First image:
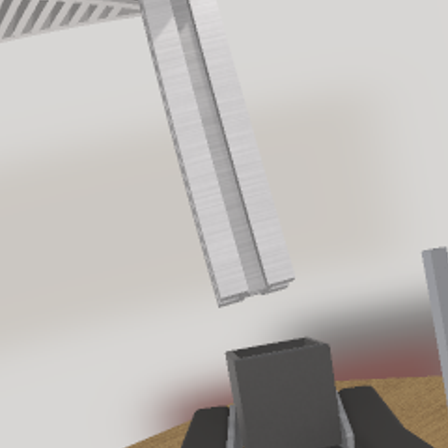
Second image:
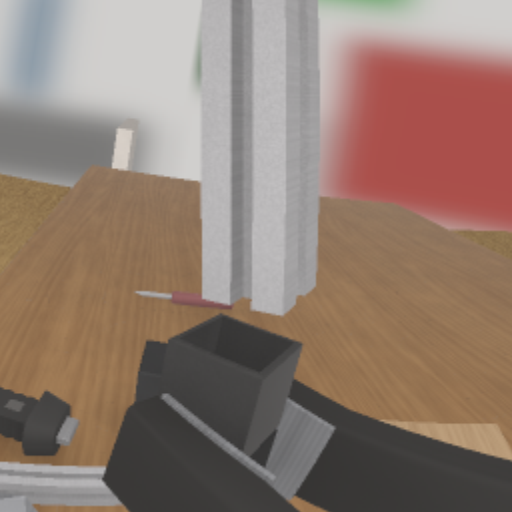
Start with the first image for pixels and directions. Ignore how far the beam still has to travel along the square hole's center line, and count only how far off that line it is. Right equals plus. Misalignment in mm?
-2 mm

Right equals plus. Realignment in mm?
2 mm

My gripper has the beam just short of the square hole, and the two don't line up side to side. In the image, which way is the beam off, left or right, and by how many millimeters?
Left, 2 mm

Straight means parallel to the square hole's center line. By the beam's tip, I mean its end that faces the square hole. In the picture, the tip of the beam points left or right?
right

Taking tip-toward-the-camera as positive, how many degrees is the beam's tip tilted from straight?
8 degrees

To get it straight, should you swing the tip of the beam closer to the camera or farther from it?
farther

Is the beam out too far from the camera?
No

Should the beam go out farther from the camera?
Yes

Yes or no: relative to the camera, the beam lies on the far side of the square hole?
No
